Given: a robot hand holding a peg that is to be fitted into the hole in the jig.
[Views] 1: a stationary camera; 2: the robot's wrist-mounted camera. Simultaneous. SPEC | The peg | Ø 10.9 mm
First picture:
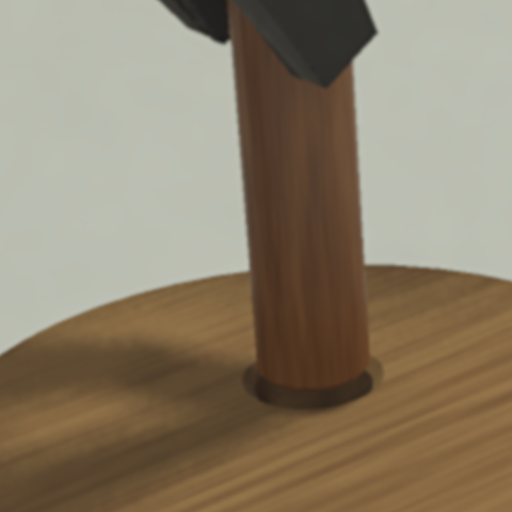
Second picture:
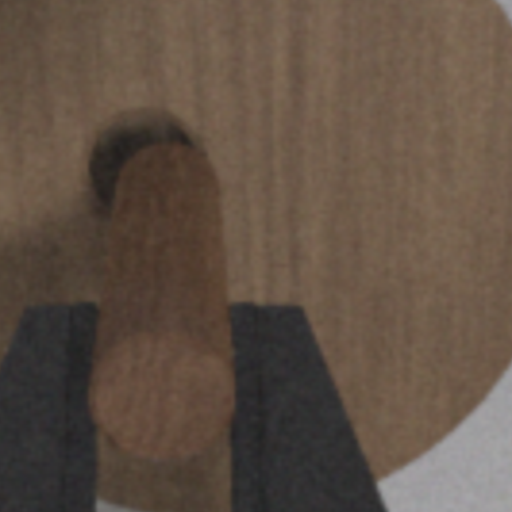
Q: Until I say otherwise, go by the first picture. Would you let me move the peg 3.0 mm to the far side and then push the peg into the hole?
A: Yes. It's already straight, so go ahead.
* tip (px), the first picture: [313, 367]
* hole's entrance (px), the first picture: [312, 376]
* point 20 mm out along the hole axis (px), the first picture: [300, 187]
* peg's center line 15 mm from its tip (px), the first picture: [303, 224]
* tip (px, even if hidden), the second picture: [168, 191]
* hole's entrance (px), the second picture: [144, 171]
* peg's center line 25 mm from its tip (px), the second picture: [165, 276]
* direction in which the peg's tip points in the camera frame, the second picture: [0.00, -0.42, 0.91]
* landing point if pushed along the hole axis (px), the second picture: [168, 184]
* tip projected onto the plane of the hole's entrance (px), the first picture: [315, 389]
